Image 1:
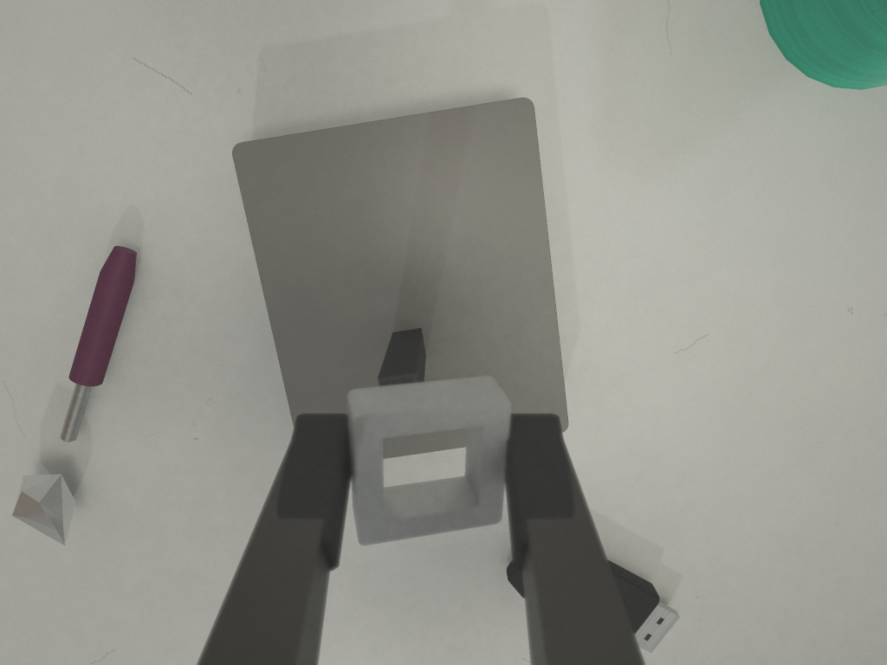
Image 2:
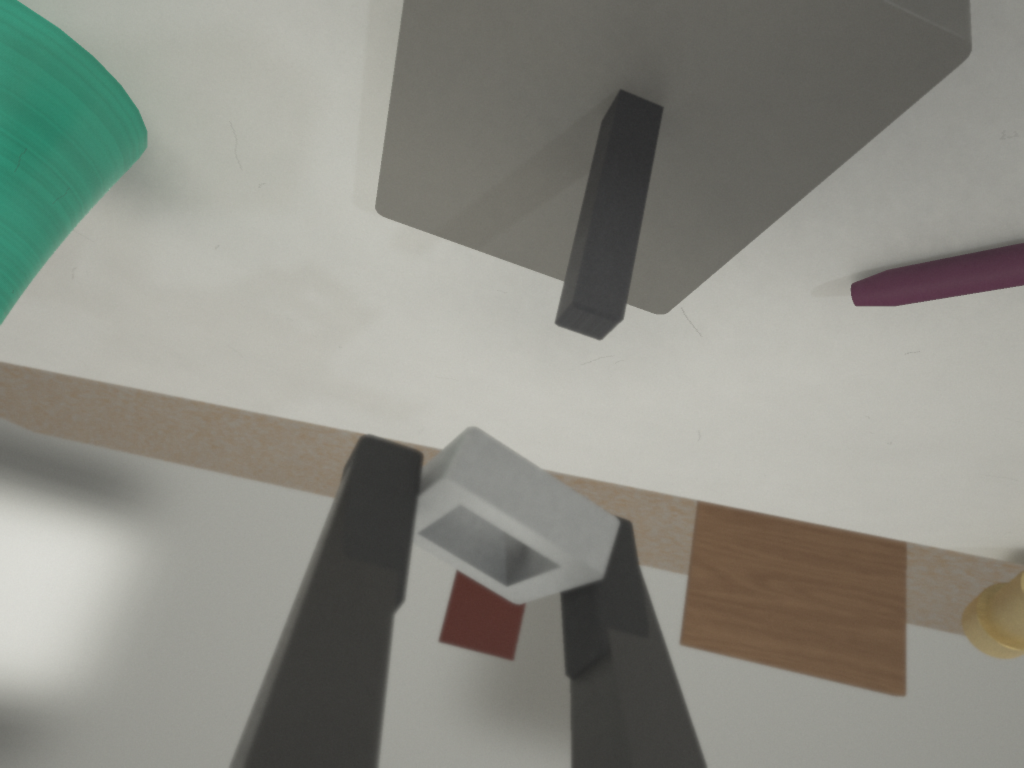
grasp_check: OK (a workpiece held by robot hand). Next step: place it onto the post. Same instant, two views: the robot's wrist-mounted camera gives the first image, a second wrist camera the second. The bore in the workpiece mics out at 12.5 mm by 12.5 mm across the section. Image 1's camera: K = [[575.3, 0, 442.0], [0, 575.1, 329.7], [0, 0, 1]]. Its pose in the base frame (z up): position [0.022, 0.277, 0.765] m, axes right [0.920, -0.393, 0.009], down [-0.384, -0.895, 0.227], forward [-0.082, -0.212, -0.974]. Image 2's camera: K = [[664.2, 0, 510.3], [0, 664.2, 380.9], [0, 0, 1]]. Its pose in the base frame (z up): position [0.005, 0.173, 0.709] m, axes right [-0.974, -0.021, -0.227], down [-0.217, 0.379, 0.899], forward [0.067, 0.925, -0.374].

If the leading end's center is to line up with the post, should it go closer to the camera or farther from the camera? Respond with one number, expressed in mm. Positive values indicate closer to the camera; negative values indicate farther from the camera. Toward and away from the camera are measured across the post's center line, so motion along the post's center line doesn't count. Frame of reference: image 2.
-0.4
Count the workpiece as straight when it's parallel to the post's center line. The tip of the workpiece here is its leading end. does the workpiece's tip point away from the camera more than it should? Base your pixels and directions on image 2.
yes
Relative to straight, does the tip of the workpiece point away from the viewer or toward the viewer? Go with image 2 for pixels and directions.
away
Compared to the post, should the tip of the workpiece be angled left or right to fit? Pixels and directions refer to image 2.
Left.
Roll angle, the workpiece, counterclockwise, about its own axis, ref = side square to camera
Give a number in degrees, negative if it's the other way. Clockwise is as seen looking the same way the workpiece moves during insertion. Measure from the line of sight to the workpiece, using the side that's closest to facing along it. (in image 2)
-18
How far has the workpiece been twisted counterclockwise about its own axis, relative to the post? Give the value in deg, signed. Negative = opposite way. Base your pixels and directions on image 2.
-9
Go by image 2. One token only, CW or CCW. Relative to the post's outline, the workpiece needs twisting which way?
CCW
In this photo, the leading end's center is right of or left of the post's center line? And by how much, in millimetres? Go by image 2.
Left, 4.8 mm
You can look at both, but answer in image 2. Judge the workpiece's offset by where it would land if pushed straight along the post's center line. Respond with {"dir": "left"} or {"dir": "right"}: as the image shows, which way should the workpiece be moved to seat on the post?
{"dir": "right"}
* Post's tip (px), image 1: [399, 394]
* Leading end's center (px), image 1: [422, 444]
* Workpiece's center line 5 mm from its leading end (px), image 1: [430, 466]
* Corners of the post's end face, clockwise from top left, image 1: [380, 381], [413, 376], [419, 408], [386, 412]
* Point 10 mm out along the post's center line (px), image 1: [395, 416]
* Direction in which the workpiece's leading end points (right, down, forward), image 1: [-0.25, -0.39, 0.89]
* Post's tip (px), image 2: [587, 324]
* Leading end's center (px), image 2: [507, 498]
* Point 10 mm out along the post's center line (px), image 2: [572, 395]
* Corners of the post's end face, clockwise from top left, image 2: [574, 307], [618, 323], [599, 340], [558, 326]
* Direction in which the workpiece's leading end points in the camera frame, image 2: [0.36, -0.73, 0.58]
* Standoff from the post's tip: 24.1 mm
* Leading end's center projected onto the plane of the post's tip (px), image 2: [550, 315]
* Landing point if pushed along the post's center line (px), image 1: [425, 386]
